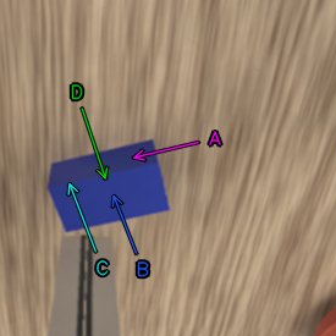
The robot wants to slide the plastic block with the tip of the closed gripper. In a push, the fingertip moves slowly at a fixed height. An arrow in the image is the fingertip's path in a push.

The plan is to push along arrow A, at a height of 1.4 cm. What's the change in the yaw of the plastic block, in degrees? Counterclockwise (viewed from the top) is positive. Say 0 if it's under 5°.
12
